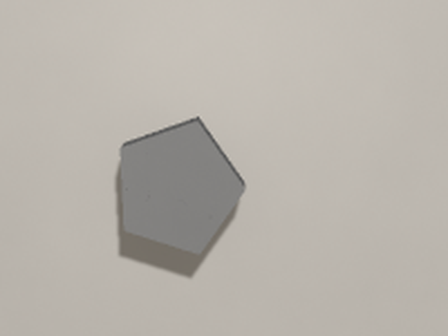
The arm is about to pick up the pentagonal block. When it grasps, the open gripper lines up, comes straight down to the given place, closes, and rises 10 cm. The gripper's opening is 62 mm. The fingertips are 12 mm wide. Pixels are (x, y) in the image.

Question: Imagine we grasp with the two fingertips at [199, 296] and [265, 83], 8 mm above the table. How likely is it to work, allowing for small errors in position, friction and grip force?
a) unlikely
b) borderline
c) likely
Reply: b
